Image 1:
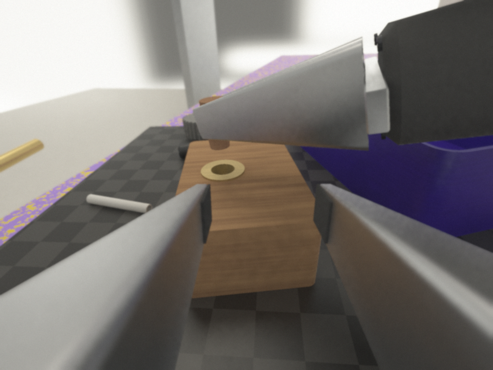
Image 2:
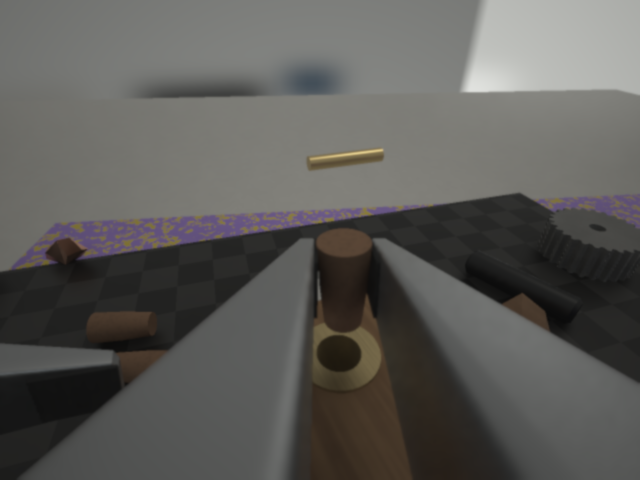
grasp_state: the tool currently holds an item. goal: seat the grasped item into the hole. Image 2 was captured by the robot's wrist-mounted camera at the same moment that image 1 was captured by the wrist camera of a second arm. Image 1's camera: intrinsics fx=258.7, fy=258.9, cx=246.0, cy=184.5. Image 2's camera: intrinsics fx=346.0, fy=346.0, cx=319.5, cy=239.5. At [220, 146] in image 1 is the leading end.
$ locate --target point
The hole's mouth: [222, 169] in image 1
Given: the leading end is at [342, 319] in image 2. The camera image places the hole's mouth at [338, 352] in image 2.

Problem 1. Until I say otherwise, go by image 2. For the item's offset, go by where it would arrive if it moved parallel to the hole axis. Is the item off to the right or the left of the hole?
It's off to the right.
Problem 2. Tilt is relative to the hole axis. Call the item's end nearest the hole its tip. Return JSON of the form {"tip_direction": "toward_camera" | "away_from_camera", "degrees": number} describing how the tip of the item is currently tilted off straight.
{"tip_direction": "toward_camera", "degrees": 3}
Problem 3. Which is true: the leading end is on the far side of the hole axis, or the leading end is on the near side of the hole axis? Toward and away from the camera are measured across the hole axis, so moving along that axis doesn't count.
far side
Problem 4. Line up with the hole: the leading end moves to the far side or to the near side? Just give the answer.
near side
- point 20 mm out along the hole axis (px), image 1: [219, 137]
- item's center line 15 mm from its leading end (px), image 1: [215, 121]
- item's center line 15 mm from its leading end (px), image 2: [343, 278]
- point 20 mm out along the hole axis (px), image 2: [341, 307]
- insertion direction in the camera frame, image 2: [0.00, 0.83, 0.56]
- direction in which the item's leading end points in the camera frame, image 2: [0.02, 0.86, 0.51]
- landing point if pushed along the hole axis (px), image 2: [341, 350]
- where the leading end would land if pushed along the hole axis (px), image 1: [222, 168]
